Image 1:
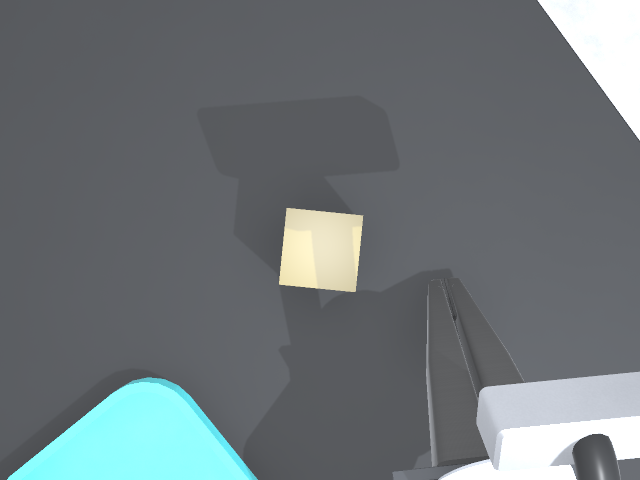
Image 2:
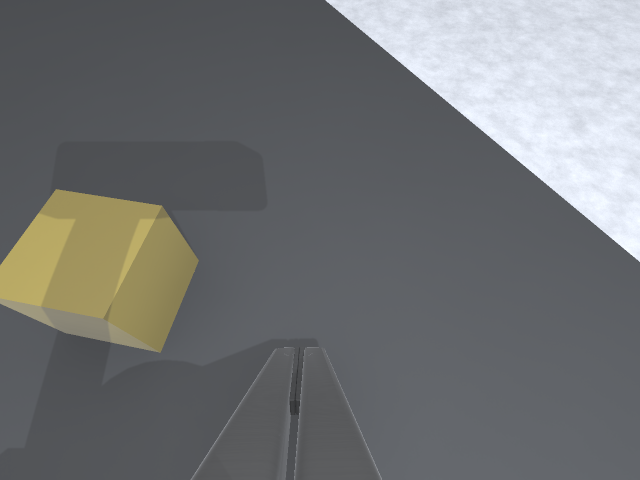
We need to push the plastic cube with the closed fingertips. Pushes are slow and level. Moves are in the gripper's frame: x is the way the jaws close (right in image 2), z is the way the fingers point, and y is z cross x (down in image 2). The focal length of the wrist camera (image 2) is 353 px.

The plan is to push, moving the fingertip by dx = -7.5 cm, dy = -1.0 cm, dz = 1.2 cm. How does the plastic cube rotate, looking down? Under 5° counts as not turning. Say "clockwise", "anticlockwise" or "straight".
clockwise
